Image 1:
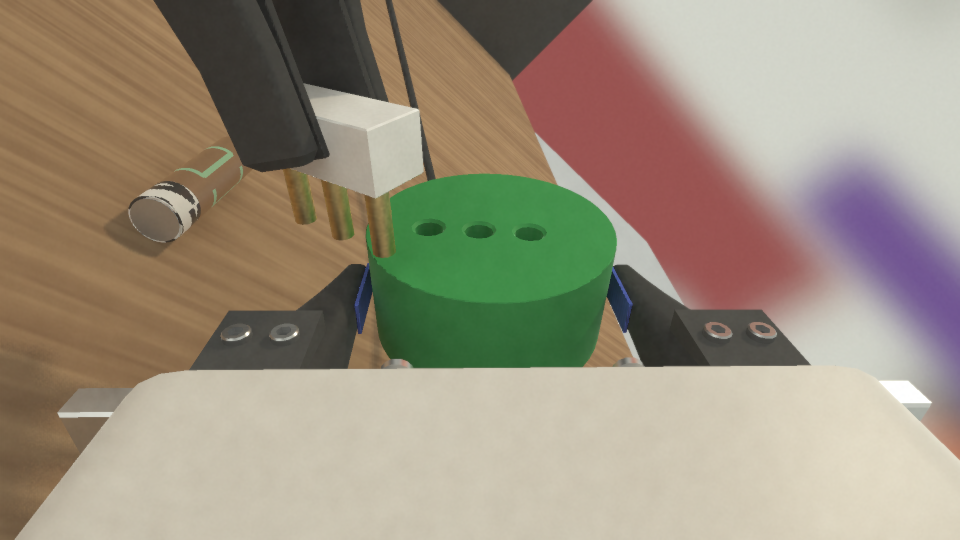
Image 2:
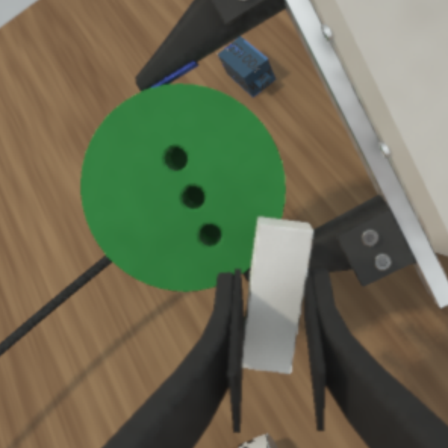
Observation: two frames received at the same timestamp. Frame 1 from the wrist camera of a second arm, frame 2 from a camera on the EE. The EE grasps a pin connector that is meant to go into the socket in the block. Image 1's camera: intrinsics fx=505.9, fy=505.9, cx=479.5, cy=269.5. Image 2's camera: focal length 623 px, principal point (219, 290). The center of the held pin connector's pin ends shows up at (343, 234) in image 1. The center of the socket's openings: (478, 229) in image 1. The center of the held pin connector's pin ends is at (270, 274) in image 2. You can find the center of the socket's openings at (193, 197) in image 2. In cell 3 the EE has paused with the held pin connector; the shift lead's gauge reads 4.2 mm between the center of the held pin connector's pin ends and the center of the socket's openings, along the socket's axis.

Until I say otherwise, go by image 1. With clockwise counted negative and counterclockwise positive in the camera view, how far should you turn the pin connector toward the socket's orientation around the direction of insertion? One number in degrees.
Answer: +30.7°
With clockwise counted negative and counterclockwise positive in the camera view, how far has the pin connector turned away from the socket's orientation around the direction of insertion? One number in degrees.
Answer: -30.7°
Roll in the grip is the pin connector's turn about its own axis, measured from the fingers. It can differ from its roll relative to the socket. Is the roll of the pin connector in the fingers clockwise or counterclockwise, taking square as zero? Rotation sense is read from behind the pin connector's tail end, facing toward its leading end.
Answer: Clockwise
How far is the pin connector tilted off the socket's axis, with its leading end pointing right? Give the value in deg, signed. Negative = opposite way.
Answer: 1.2
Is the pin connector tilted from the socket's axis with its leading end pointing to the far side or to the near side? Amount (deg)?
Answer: 0.3° to the near side
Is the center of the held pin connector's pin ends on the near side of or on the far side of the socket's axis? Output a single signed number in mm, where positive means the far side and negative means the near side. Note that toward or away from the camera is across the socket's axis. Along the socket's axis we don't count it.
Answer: -6
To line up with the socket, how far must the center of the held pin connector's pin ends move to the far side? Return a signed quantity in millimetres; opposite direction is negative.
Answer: 6
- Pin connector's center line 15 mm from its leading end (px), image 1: (331, 170)
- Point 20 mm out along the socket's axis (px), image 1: (480, 149)
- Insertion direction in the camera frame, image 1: [-0.02, 0.82, 0.58]
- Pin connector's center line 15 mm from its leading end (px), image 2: (272, 287)
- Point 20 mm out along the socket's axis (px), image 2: (186, 205)
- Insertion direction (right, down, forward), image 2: [0.04, -0.24, 0.97]
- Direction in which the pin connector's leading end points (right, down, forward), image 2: [0.04, -0.26, 0.96]
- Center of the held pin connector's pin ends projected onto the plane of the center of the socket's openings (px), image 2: (270, 271)
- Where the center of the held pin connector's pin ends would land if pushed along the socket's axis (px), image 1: (345, 250)
